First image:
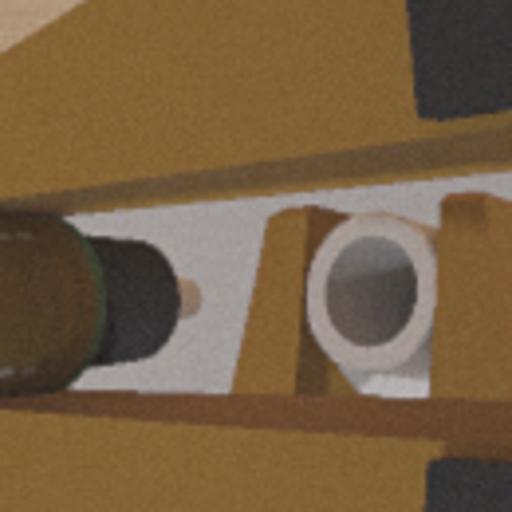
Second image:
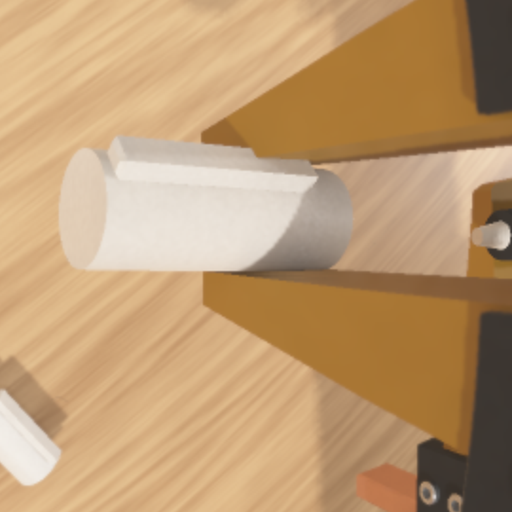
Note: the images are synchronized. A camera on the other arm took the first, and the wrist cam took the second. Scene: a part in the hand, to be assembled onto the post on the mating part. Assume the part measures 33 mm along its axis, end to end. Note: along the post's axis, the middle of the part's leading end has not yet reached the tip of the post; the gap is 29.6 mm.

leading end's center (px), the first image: [370, 291]
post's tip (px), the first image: [187, 298]
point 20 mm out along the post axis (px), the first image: [343, 292]
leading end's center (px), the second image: [320, 220]
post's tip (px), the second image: [477, 236]
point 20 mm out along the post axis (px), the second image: [377, 242]
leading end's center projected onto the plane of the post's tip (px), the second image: [476, 215]
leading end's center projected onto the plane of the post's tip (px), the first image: [150, 299]
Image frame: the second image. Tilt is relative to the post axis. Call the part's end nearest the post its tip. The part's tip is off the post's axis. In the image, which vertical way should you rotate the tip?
Up
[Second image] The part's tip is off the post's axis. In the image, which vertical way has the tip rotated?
Down
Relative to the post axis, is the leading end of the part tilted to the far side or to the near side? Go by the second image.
far side
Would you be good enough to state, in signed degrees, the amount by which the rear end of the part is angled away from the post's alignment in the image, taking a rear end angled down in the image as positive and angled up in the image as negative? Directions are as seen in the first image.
+7°
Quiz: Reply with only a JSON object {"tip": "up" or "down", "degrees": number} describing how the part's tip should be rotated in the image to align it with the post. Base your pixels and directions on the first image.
{"tip": "down", "degrees": 7}
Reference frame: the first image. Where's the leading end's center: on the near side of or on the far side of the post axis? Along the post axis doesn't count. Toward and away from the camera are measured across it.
far side
